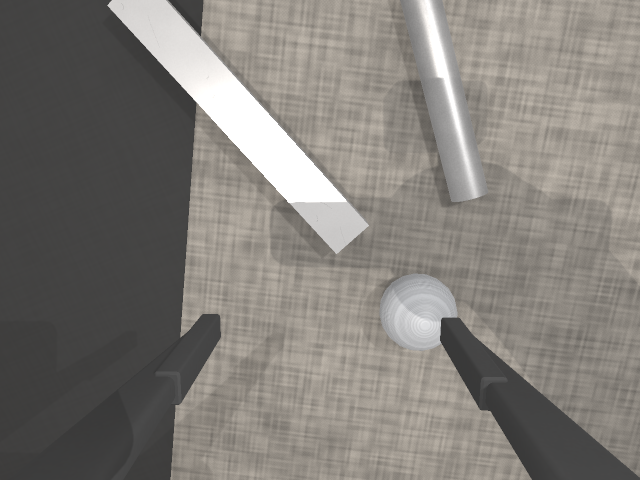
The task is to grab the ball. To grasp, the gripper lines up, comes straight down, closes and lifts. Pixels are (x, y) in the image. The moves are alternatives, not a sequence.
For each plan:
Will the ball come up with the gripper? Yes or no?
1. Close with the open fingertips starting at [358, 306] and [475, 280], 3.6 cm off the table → No
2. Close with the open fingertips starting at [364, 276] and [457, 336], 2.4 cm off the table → Yes
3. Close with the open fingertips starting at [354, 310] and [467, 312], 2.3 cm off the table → Yes
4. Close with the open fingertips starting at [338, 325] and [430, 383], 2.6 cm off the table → No
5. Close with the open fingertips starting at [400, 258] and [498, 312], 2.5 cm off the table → No
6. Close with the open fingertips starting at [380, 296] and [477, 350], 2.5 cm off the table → Yes
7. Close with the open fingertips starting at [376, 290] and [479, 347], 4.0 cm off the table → No
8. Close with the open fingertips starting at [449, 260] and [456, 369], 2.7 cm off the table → No
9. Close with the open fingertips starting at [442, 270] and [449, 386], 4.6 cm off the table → No
